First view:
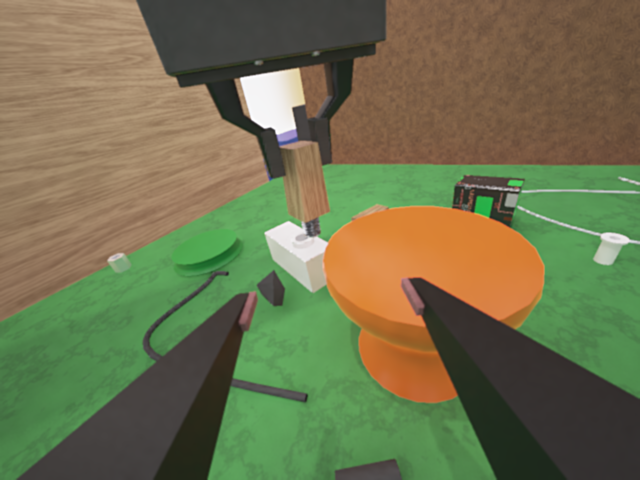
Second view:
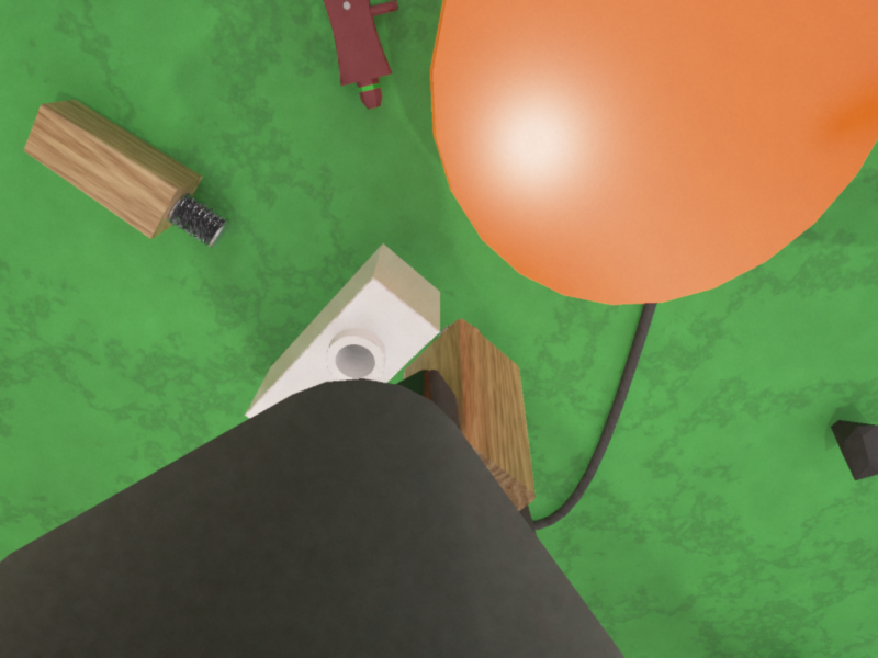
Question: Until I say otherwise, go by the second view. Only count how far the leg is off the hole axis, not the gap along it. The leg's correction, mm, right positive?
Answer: -39.3 mm
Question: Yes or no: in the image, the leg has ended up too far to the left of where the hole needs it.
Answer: No
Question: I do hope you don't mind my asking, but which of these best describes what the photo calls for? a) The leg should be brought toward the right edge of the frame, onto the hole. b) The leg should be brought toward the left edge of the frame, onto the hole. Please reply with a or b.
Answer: b
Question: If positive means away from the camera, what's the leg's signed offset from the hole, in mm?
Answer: -32.0 mm
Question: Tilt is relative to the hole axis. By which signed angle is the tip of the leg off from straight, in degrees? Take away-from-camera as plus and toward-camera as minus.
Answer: +2°
